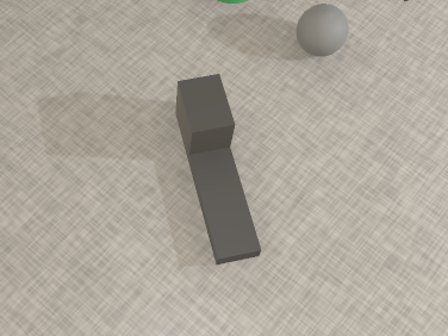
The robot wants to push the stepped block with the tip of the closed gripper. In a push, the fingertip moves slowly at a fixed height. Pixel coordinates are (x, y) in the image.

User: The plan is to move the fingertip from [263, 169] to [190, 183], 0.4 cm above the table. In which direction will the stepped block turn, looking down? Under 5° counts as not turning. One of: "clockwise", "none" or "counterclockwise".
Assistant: clockwise
